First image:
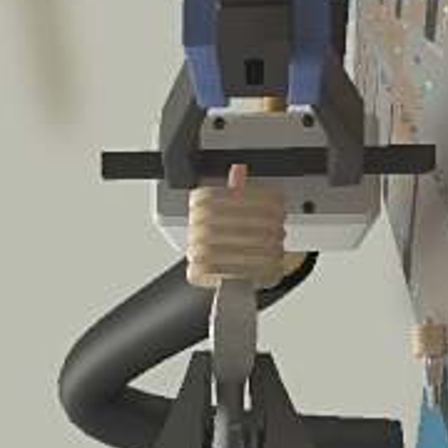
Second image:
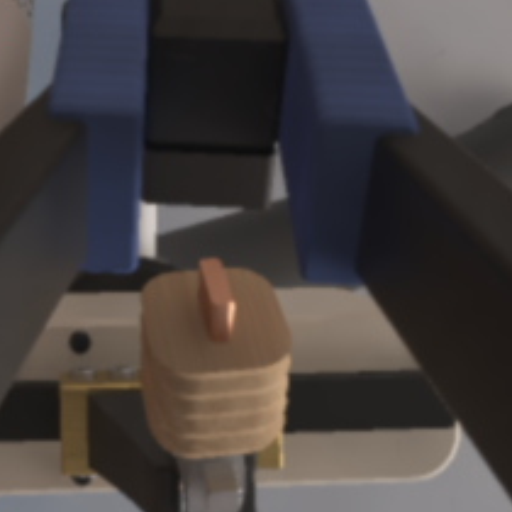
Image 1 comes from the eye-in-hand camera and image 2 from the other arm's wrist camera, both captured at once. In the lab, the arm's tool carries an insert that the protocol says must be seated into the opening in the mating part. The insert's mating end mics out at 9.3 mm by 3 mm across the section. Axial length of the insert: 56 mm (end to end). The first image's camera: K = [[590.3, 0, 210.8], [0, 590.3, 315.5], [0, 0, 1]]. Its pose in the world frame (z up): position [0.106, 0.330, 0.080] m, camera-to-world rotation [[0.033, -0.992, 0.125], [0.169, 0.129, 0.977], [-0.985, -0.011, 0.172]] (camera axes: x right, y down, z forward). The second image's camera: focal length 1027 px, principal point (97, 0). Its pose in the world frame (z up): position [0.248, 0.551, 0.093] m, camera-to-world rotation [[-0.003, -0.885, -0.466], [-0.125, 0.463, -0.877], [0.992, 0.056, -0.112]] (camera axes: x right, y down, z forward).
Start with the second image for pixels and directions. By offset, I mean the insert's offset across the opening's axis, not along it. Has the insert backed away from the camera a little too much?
Yes
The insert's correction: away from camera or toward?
Toward the camera.
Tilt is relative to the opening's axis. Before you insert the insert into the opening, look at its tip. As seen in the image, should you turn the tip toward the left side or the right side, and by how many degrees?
The right side, 2 degrees
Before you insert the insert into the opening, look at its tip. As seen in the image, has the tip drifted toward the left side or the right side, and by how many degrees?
The left side, 2 degrees
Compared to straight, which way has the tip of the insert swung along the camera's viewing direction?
Away from the camera
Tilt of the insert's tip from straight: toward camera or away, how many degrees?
Away, 2°
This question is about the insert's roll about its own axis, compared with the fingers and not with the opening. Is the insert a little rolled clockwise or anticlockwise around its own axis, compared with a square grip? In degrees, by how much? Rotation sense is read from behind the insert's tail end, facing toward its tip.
Clockwise, 4°
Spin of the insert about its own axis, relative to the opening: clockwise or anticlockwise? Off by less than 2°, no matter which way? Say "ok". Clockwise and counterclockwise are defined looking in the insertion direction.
Clockwise
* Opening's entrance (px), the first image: (254, 72)
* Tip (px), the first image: (237, 171)
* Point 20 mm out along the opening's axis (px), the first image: (253, 162)
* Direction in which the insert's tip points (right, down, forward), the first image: [0.04, -0.99, 0.10]
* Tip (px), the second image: (216, 280)
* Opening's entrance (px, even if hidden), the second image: (202, 150)
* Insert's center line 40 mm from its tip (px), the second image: (205, 485)
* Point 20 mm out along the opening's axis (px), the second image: (193, 272)
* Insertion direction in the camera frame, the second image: [0.01, -0.88, -0.48]
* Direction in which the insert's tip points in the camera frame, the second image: [-0.01, -0.90, -0.44]
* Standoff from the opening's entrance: 22.4 mm
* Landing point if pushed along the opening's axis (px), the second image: (228, 146)
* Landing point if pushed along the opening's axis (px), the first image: (239, 70)
